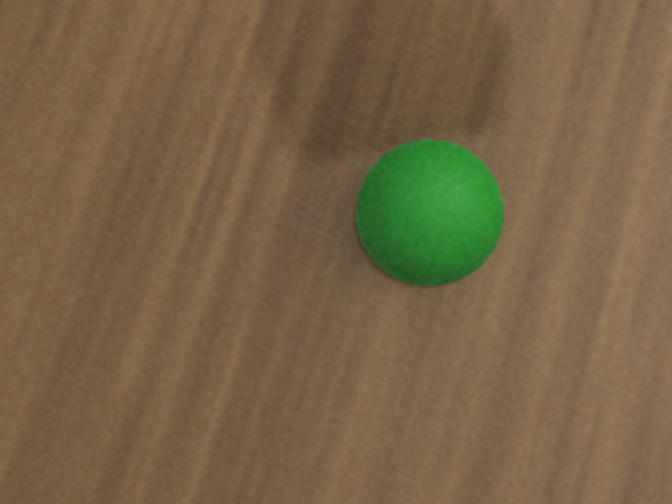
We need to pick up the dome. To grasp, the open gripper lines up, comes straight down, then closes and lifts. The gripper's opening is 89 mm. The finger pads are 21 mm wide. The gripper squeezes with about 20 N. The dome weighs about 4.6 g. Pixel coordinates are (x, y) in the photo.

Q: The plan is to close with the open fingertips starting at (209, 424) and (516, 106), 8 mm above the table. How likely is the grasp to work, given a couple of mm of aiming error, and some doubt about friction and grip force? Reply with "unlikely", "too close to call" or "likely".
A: too close to call
